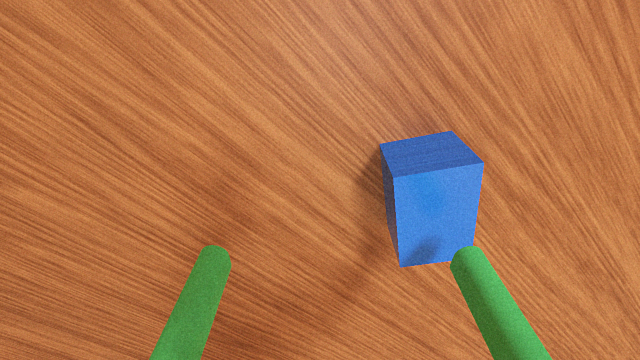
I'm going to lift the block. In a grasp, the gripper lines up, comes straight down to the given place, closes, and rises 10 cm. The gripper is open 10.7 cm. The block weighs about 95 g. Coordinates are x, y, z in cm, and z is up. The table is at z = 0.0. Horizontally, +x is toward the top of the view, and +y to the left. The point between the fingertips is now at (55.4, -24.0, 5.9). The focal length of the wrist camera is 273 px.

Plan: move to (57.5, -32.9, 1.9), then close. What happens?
A finger hits the block on the way in.

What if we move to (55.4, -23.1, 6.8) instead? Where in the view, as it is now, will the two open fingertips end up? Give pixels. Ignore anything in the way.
(204, 274) and (439, 275)

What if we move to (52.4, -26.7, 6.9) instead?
(287, 314) and (495, 315)

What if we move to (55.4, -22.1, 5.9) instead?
(190, 259) and (411, 259)

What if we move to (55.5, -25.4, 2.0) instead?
(271, 206) and (449, 206)

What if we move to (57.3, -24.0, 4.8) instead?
(229, 213) and (453, 214)

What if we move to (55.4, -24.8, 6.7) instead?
(241, 272) and (474, 273)
